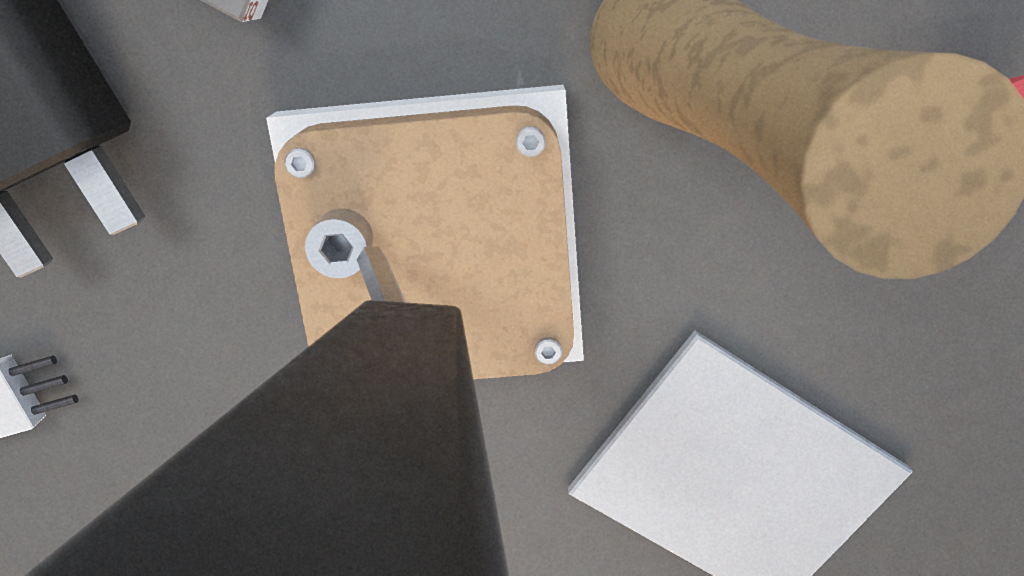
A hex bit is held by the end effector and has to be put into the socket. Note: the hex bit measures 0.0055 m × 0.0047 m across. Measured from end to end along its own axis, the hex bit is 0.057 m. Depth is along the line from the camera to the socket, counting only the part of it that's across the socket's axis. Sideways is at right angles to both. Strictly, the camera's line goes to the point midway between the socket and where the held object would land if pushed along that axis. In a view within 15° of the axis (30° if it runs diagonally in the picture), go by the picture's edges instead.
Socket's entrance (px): (336, 249)
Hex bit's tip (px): (371, 258)
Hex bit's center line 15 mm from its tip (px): (385, 293)
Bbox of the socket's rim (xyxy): [321, 235, 351, 262]
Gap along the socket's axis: 2.0 mm
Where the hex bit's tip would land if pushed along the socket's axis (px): (372, 254)
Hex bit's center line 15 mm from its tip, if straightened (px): (356, 287)
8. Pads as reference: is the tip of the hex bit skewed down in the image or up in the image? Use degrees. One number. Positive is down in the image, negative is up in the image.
-4
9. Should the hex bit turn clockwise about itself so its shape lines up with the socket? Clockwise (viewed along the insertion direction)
No
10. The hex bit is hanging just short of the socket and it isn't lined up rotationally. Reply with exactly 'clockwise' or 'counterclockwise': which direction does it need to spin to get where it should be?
counterclockwise
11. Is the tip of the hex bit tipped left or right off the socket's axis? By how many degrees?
Left, 18 degrees
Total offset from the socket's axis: 6.8 mm
